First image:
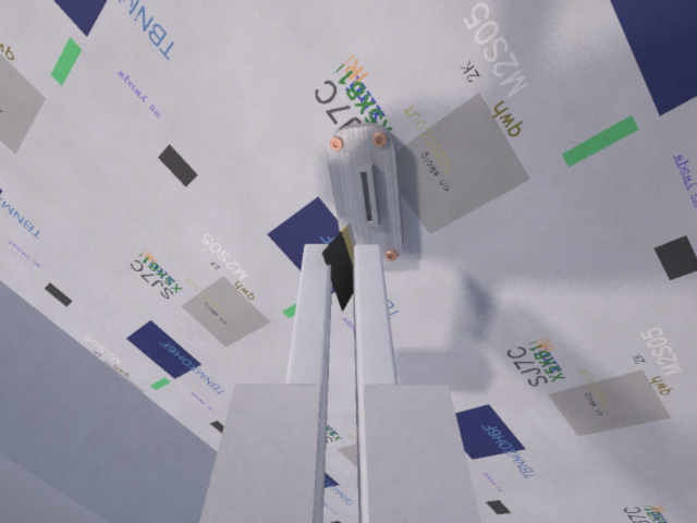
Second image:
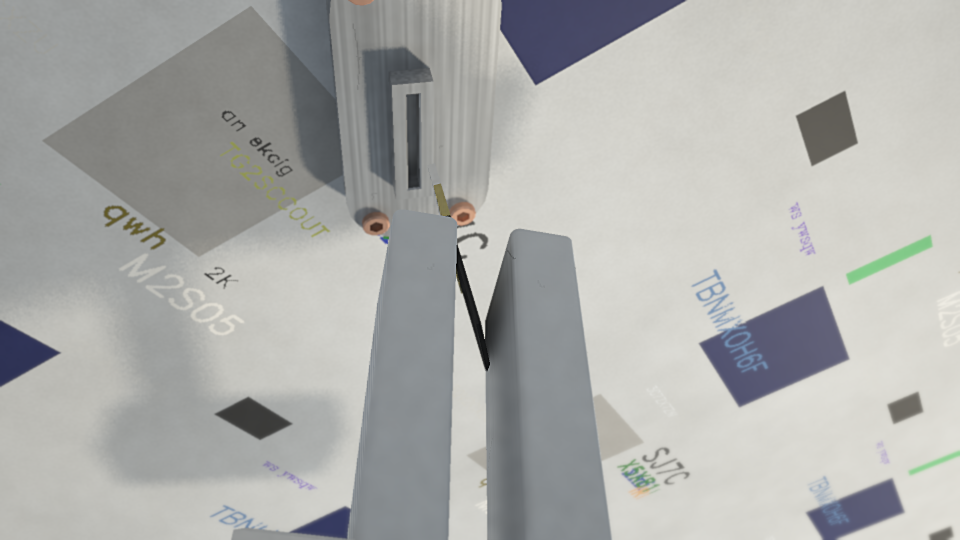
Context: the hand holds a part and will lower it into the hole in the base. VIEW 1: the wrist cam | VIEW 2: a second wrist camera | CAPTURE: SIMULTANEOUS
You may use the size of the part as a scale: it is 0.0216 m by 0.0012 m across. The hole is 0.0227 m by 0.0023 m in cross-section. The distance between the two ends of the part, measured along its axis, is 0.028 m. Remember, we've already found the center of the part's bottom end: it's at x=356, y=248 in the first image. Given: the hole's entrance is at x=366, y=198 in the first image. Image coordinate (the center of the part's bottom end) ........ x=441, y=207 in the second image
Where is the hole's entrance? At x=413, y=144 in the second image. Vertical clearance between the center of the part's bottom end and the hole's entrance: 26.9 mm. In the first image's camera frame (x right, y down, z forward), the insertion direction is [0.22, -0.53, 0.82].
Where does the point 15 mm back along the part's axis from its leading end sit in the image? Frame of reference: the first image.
x=345, y=264
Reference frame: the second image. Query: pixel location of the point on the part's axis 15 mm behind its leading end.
x=464, y=283
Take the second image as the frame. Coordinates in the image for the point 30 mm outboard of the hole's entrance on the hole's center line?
x=442, y=262
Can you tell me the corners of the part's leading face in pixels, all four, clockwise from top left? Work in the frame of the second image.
x=427, y=165, x=434, y=163, x=453, y=243, x=446, y=245
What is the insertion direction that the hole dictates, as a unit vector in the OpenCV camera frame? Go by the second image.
[-0.20, -0.74, 0.64]
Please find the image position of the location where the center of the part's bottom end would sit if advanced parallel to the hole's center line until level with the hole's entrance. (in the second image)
x=414, y=102
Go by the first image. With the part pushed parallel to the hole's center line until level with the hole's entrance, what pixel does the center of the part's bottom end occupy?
x=368, y=218
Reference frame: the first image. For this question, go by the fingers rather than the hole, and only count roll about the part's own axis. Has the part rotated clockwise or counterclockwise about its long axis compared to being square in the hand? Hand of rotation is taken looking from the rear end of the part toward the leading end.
counterclockwise
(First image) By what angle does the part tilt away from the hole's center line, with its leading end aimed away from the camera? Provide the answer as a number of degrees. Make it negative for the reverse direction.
4
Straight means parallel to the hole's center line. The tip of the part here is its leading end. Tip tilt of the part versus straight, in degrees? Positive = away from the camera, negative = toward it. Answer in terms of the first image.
+4°
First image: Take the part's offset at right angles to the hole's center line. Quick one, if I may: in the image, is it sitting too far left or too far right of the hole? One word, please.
right
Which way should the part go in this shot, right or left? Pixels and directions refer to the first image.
It should go left.
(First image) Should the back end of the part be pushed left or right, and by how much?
Right, 6°
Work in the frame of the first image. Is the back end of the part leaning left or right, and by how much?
Left, 6°
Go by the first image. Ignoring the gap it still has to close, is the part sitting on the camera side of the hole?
No
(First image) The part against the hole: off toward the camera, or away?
away
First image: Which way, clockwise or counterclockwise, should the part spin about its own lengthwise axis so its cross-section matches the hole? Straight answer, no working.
clockwise
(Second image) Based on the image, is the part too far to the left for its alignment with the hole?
No
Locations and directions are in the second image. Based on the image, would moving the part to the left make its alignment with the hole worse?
No
